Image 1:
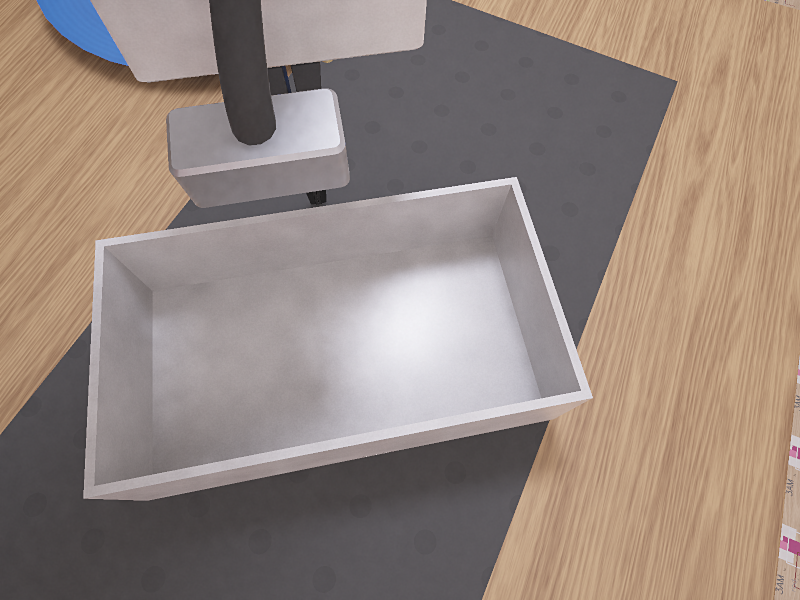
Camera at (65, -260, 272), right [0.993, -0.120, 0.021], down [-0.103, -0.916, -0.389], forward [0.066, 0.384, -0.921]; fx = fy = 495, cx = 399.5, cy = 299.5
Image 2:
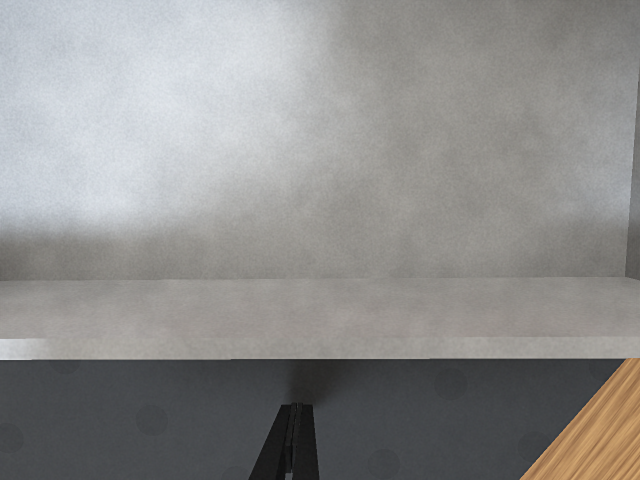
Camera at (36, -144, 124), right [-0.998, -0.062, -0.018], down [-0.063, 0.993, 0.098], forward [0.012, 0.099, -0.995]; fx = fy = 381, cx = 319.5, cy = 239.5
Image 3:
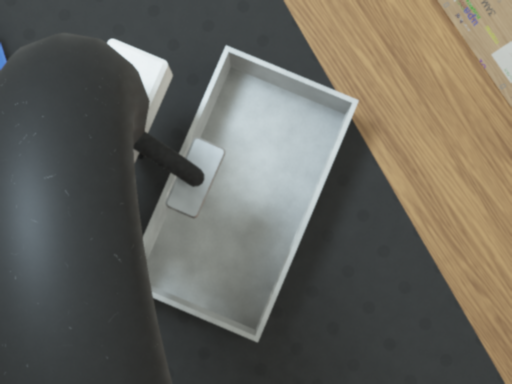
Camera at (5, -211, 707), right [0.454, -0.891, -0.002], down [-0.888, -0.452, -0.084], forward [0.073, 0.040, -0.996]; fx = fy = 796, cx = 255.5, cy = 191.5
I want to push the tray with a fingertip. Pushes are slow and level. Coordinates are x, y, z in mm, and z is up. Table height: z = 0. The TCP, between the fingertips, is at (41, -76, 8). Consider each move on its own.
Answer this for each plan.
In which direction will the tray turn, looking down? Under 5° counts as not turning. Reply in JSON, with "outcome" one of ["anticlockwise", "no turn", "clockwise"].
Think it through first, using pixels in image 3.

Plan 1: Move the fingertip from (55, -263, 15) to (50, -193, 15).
Center of mass: (242, 195)
Path: (337, 234) to (263, 203)
The line of the push goes through the center of mass.
That leaves almost no lever to turn it.
Answer: {"outcome": "no turn"}

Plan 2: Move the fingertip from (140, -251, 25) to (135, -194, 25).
Center of mass: (242, 195)
Path: (369, 140) to (308, 115)
Looking along the push, its line passes 86 mm right of the center of mass.
Pushing on the right turns it counterclockwise.
Answer: {"outcome": "anticlockwise"}
